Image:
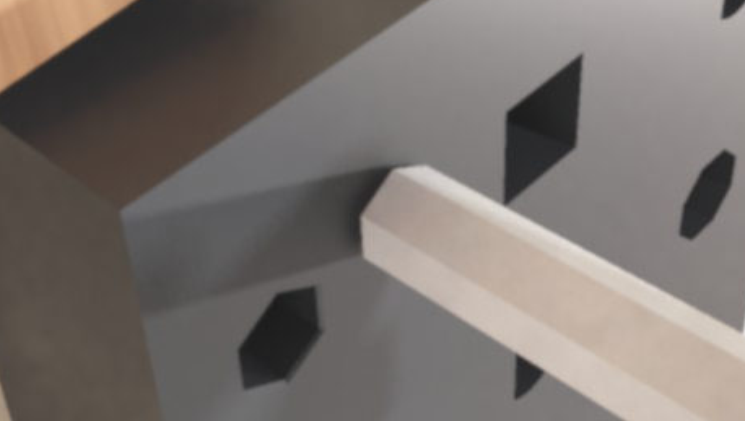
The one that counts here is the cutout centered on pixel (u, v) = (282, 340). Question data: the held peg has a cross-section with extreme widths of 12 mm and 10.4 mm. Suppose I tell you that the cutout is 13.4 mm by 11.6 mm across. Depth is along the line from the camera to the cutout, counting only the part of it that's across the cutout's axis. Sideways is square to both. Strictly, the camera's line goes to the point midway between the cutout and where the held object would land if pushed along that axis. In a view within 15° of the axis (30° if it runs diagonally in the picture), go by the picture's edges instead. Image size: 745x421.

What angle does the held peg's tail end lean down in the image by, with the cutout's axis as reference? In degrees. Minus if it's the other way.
0
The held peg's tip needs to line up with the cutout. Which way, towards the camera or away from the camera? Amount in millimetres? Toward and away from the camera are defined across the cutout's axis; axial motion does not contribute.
4 mm towards
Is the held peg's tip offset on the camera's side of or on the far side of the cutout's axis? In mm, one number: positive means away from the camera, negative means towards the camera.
+4
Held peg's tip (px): (395, 211)
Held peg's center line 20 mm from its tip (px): (558, 305)
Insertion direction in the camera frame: [-0.62, -0.36, 0.70]
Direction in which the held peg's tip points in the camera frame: [-0.62, -0.36, 0.70]
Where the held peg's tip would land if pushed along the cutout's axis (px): (387, 206)
